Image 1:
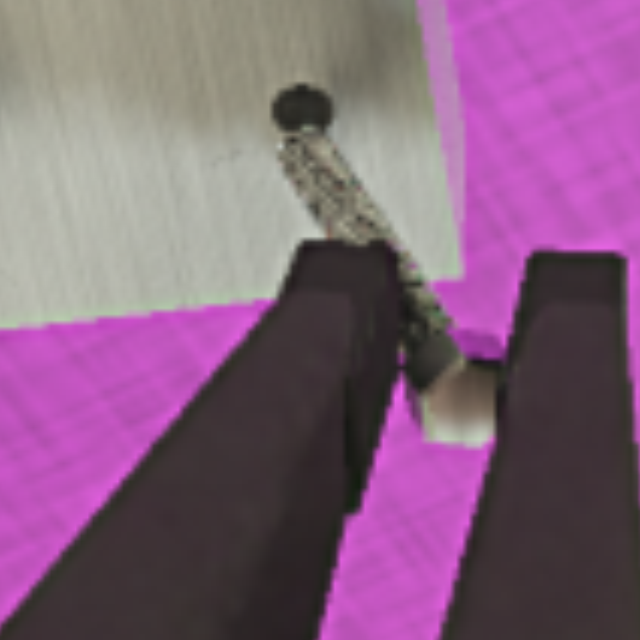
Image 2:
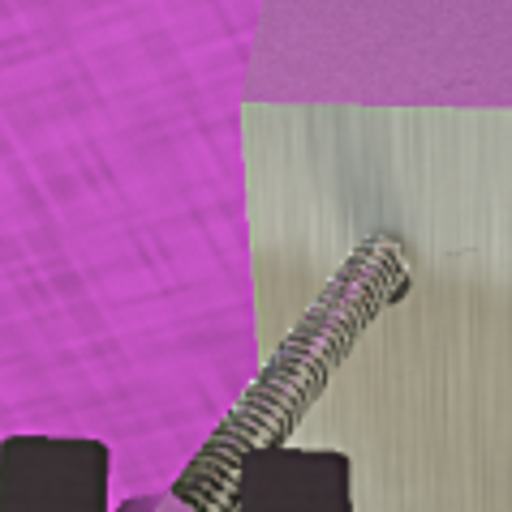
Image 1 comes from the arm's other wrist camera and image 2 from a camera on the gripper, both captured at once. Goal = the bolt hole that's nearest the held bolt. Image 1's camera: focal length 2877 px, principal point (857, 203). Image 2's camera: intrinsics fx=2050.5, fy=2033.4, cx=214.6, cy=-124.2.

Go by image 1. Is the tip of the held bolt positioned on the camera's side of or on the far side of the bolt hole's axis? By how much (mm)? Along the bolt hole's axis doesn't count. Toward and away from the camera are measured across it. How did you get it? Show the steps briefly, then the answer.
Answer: Image 1: tip at (303, 151), bolt hole at (303, 111)
Image 2: tip at (382, 258), bolt hole at (379, 281)
Let g be the gap along the axis, d the offset away from image 1's camera, and s the offset to the right in image 1
s ≈ 0.3 mm
In image 1 it looks 2.7 mm out along the axis: 0.49 g + 0.87 d = 2.7
In image 2 it looks -1.6 mm out along the axis: 0.64 g - 0.76 d - 0.11 s = -1.6
Solving: g = 0.7 mm, d = 2.7 mm
So: Far side, 2.7 mm
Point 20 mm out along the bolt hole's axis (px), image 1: (286, 266)
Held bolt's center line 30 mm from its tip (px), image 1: (455, 378)
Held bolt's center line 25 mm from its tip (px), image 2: (209, 490)
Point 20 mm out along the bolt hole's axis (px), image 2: (358, 492)
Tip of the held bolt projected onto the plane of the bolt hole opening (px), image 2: (383, 251)
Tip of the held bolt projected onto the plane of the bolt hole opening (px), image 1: (304, 145)
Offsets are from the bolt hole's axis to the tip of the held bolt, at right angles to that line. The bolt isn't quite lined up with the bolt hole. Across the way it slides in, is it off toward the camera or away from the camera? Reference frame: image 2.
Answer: toward
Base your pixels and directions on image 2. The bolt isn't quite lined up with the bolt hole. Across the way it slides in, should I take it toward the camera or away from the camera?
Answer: away
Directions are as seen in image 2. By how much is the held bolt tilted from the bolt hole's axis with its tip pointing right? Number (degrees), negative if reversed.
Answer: +20
